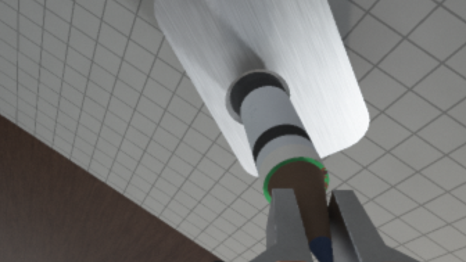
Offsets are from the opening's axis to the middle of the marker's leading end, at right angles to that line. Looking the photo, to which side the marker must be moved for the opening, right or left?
Left
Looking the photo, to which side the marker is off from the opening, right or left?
Right
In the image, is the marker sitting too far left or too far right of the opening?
Right
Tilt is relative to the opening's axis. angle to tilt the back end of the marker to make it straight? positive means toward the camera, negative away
-3°
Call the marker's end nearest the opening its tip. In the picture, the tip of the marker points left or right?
left
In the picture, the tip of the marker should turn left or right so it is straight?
right
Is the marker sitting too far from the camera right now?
No
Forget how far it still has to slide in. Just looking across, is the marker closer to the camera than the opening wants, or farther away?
closer
